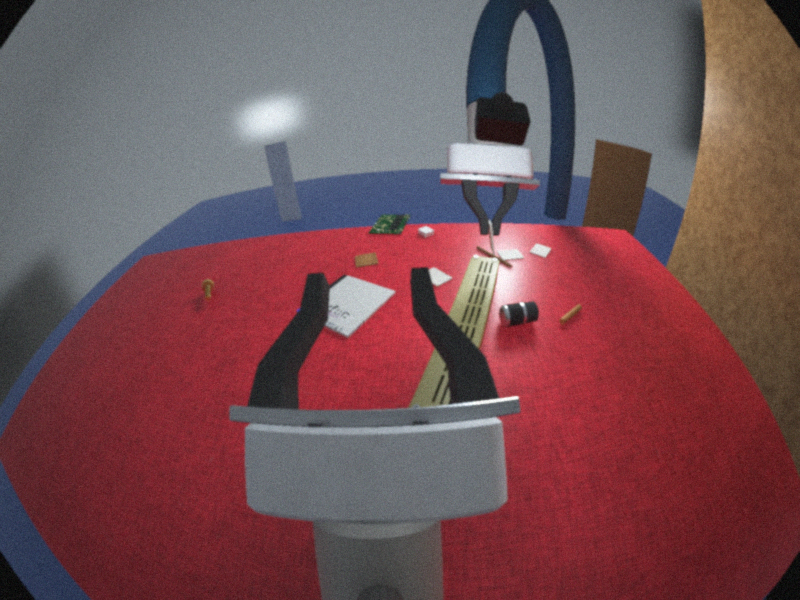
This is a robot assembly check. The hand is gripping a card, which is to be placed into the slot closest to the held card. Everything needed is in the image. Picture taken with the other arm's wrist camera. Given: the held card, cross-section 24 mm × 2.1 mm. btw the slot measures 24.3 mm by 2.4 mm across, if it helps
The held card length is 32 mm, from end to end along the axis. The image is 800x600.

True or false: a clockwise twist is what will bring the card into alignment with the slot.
True
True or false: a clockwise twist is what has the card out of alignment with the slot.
False
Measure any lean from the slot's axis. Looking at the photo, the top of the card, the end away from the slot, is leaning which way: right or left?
left
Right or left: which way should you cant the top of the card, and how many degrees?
Right, 11 degrees
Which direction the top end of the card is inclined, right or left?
It is inclined to the left.
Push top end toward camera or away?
toward
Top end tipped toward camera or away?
away
